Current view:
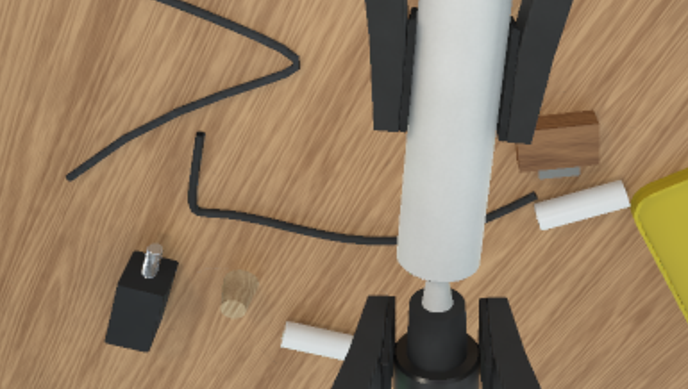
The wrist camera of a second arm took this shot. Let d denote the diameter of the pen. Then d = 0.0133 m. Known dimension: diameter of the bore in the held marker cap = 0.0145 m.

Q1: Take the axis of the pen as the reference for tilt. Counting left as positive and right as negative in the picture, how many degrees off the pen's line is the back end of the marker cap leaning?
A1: -5°
